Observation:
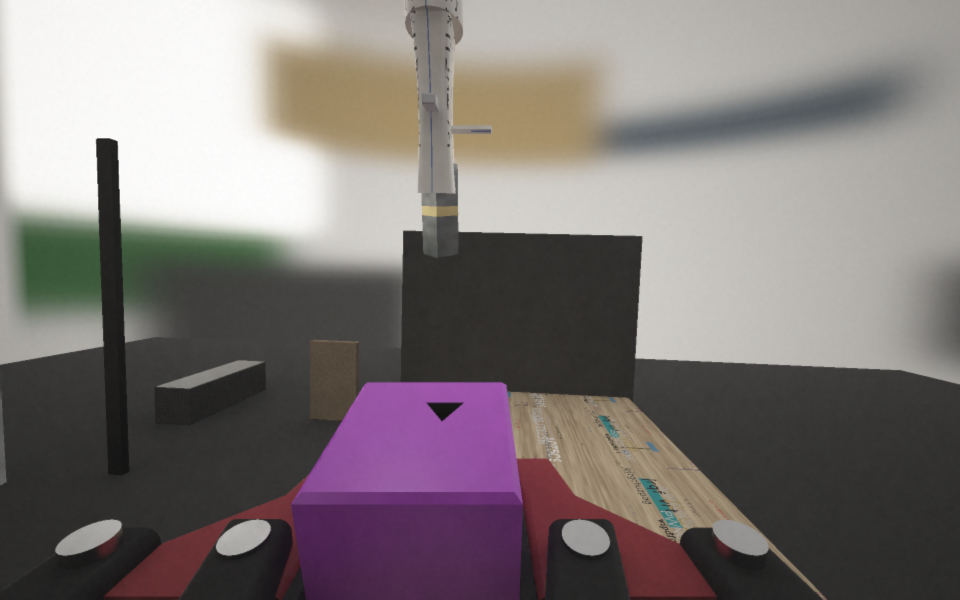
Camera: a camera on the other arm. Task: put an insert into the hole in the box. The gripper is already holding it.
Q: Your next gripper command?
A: It's lined up and straight, so slide it straight in.
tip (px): (439, 255)
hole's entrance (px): (444, 408)
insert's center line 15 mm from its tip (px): (436, 104)
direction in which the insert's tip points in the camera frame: [-0.01, 0.96, 0.26]
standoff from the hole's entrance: 18.8 mm
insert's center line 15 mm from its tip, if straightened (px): (435, 104)
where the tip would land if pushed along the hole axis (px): (444, 408)
